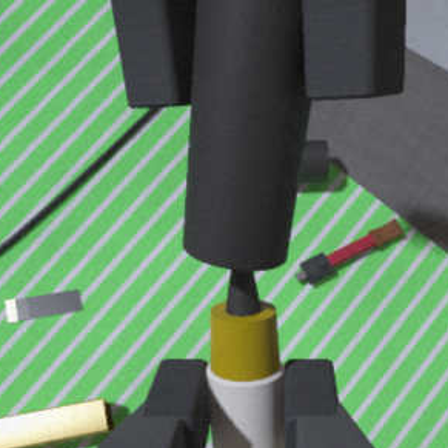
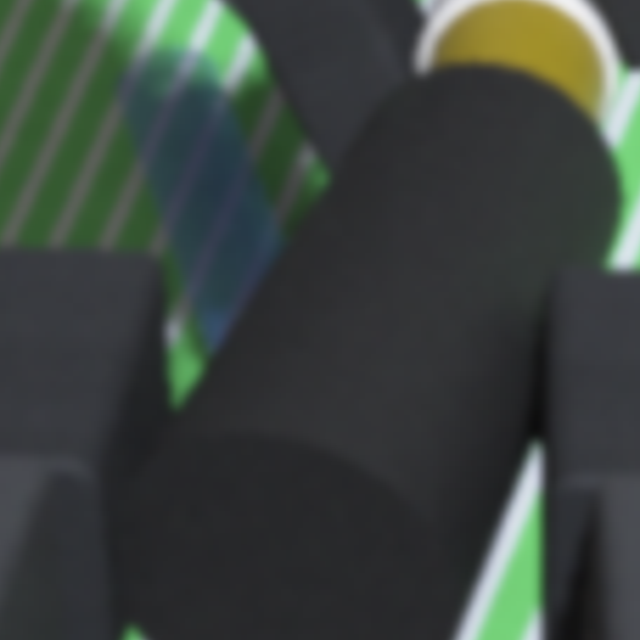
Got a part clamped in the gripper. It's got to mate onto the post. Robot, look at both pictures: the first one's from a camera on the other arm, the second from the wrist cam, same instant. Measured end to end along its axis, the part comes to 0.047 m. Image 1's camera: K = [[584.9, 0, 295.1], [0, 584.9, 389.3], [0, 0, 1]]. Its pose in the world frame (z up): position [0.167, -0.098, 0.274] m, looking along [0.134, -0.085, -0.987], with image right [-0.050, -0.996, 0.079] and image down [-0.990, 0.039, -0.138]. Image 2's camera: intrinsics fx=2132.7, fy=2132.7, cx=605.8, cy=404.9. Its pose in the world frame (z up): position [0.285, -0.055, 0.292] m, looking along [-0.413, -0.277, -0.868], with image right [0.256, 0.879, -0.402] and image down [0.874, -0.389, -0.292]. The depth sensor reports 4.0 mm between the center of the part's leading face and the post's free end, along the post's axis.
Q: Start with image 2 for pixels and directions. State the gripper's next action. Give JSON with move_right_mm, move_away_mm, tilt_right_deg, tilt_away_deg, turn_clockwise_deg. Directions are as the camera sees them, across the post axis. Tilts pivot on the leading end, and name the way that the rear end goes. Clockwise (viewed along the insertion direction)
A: {"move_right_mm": 0.6, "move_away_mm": 2.4, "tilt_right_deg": 9, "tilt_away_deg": -3, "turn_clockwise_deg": 0}
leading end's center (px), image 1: [235, 252]
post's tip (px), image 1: [241, 269]
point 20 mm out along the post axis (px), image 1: [237, 158]
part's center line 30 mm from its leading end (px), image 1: [255, 70]
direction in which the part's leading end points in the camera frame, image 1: [-0.16, 0.84, 0.51]
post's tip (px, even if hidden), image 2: [497, 193]
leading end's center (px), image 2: [490, 186]
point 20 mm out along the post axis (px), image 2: [473, 330]
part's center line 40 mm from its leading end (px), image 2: [320, 512]
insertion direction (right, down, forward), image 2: [0.03, -0.53, 0.85]
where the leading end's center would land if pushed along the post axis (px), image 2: [494, 162]
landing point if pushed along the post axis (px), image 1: [236, 273]
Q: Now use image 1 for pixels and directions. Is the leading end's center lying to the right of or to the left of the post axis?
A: left
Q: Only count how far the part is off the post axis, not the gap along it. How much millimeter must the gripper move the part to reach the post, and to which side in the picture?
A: 1.1 mm to the right
